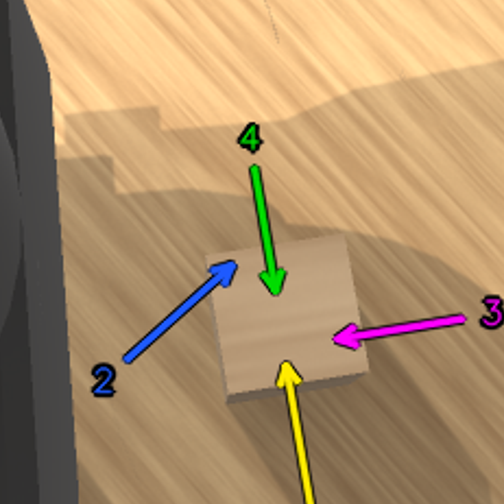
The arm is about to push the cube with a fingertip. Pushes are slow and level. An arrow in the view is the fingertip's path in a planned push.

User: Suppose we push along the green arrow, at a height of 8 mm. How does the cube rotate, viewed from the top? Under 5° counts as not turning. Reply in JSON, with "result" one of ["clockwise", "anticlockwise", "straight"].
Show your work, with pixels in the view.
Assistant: The push goes from (254, 168) to (275, 290).
In the view, it goes mostly down.
The center of mass is at (281, 323). Projected to the push's height, it's at (279, 327).
The push's line passes through the center of mass.
Pushing down, through the center of mass, slides it with almost no turn.
Answer: {"result": "straight"}
